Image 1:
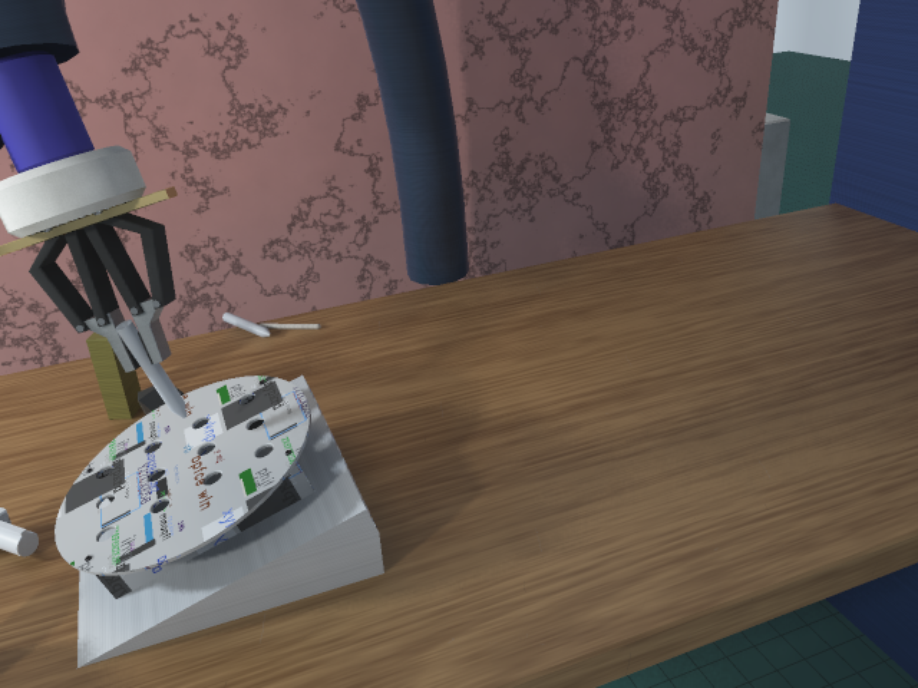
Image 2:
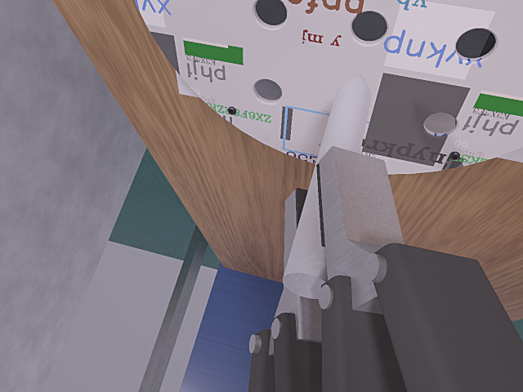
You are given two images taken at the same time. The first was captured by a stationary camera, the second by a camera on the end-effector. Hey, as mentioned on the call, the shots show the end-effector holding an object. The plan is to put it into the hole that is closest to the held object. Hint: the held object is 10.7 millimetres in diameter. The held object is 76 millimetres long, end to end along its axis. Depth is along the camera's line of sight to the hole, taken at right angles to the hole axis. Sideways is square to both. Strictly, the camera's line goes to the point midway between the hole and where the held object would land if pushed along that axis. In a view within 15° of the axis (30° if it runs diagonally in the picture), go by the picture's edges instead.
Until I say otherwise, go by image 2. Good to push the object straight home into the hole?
Yes. It's lined up and straight, so guide it straight in.
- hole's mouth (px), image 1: (206, 448)
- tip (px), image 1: (184, 416)
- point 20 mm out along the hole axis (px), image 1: (191, 426)
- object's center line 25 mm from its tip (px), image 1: (165, 388)
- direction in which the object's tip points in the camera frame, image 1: [0.32, 0.79, 0.52]
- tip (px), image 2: (358, 76)
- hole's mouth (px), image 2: (368, 29)
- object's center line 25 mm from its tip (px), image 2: (345, 128)
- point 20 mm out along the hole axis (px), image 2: (360, 61)
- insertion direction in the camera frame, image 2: [0.28, -0.75, 0.59]
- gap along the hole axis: 29 mm
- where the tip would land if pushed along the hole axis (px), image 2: (370, 28)
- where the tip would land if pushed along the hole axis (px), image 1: (205, 448)
